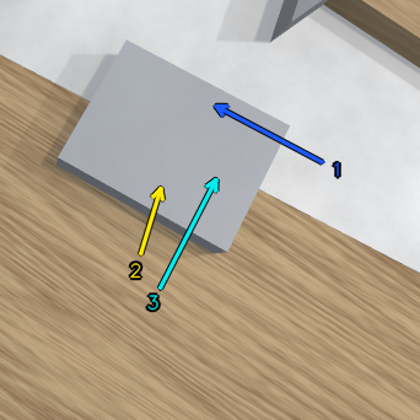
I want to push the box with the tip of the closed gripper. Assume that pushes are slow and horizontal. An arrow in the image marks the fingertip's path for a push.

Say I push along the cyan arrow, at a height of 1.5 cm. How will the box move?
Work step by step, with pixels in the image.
The push goes from (160, 287) to (215, 179).
In the image, it goes mostly up.
The center of mass is at (169, 146).
The push's line passes right of the center of mass.
Pushing up, right of the center of mass, turns it counterclockwise.
Answer: It slides, and turns counterclockwise by about 25° (seen from above).
